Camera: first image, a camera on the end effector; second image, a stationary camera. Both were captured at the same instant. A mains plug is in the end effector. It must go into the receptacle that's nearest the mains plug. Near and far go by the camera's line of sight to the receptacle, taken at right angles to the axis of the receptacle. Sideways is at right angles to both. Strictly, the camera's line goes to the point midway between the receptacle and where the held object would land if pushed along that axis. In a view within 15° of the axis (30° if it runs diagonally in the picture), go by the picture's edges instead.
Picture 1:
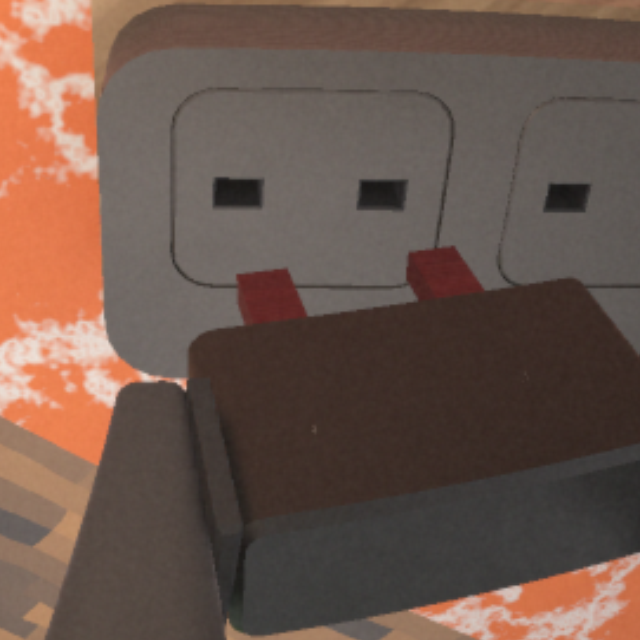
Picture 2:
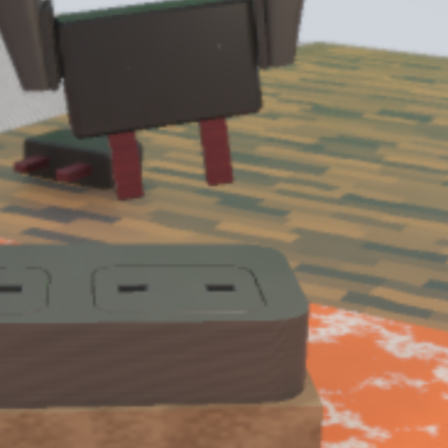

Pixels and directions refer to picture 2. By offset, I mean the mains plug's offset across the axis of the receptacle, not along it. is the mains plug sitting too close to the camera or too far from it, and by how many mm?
too close to the camera, 3.6 mm
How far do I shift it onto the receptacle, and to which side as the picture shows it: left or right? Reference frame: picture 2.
1.0 mm to the right
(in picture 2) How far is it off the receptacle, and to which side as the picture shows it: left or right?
1.0 mm to the left
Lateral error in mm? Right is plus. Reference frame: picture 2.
-1.0 mm
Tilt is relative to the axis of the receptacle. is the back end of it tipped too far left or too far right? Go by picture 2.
left
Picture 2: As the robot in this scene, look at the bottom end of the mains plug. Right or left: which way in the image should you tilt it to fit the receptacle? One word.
left
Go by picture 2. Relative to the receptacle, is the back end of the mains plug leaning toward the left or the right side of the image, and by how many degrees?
Toward the left side, 9 degrees
